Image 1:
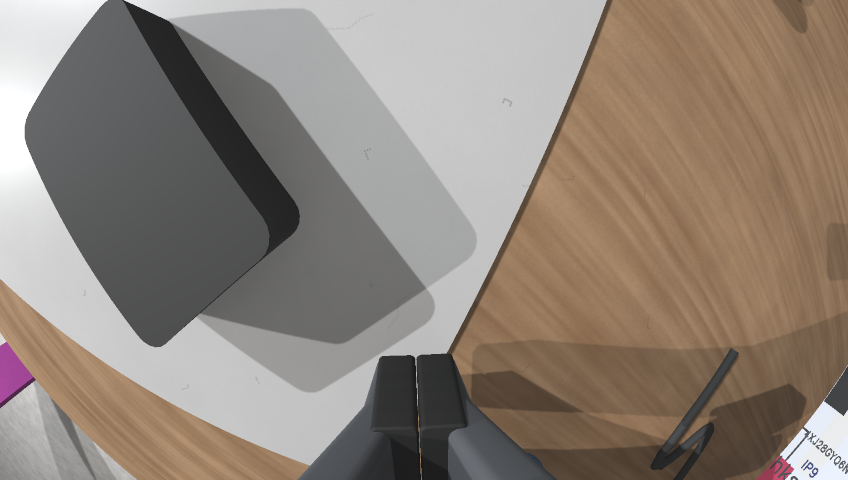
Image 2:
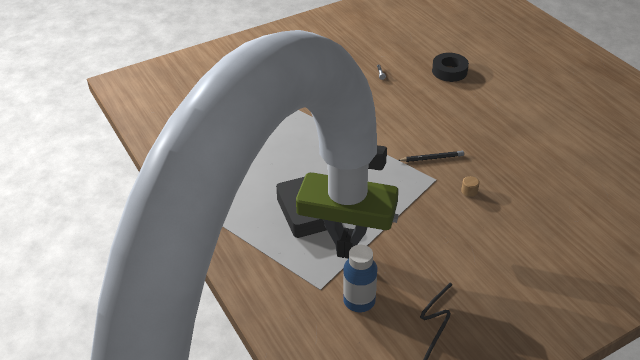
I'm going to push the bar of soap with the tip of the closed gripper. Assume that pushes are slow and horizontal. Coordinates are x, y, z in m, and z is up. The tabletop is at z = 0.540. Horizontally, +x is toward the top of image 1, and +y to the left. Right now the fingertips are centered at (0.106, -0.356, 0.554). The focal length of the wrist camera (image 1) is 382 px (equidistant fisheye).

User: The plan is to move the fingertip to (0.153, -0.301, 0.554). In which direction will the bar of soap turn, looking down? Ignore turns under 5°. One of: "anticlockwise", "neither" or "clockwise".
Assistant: neither

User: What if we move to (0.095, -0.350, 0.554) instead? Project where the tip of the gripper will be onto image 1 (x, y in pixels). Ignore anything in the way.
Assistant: (398, 421)
